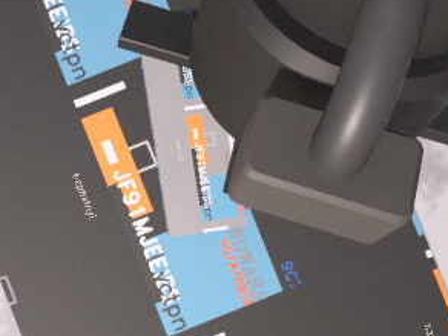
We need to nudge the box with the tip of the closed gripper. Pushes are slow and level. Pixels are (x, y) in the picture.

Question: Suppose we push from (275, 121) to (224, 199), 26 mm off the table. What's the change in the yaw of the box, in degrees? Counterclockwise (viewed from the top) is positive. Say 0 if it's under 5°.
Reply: -15
